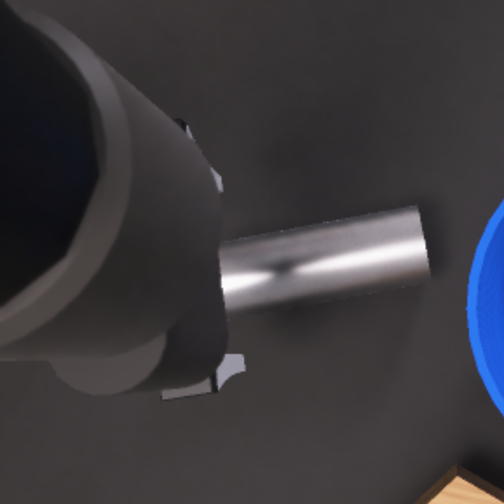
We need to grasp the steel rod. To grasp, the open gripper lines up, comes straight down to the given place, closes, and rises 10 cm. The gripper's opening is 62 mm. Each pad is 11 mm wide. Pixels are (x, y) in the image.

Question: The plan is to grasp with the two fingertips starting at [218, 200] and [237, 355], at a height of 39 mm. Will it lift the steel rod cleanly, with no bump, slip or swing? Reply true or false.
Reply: false
